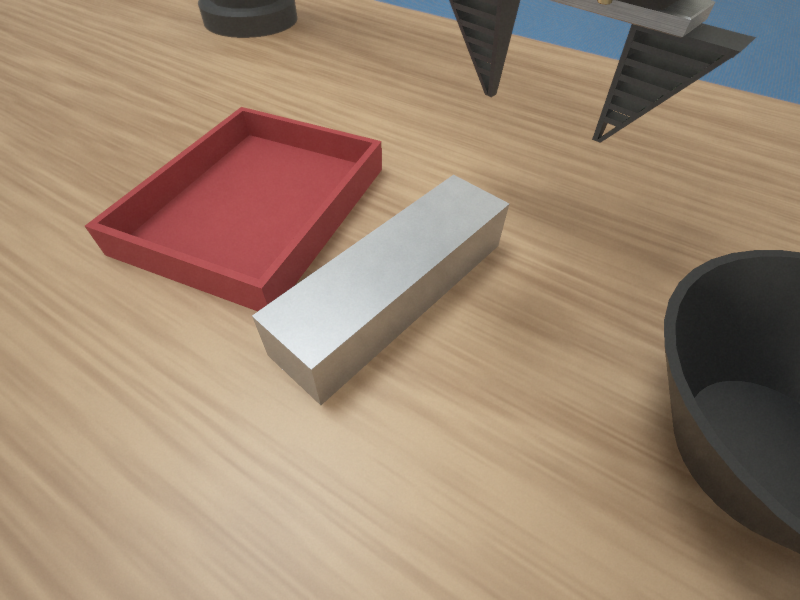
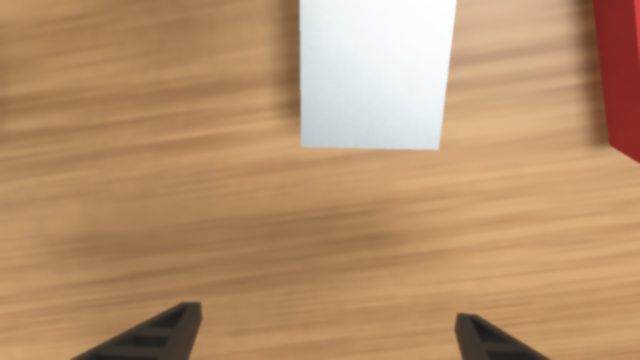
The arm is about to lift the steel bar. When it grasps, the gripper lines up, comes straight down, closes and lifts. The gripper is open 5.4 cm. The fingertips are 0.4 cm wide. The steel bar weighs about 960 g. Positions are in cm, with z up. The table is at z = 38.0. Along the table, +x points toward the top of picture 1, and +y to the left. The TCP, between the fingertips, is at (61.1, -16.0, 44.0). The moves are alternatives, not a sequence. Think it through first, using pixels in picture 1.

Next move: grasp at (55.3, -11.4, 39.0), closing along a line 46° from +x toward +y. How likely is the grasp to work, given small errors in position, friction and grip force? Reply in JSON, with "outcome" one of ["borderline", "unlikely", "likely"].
Open fingertips: (399, 250) and (487, 311)
Their height above the table: 1.0 cm
Way in: a finger hits the steel bar at (396, 224).
Answer: {"outcome": "unlikely"}

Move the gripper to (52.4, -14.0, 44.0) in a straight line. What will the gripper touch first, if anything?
Path of the gripper's tip: (541, 115) to (536, 244)
Height above the table: 6.0 cm to 6.0 cm
Nothing is in the way.
Answer: Nothing

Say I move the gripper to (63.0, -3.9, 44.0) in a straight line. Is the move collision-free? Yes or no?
Path of the gripper's tip: (541, 115) to (290, 91)
Height above the table: 6.0 cm to 6.0 cm
Nothing is in the way.
Answer: Yes

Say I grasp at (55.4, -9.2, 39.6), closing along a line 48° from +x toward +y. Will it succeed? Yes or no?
Open fingertips: (355, 239) and (441, 297)
Their height above the table: 1.6 cm
Way in: clear.
The fingers overlap it by 1.3 cm from their tips.
Width at the pads: 3.3 cm
Once gripped, the pads press on it head-on.
Weight: about 960 g
Center of mass: (395, 275), 0.3 cm horizontally from the middle of where it's gripped
The pads can hold that.
Answer: Yes
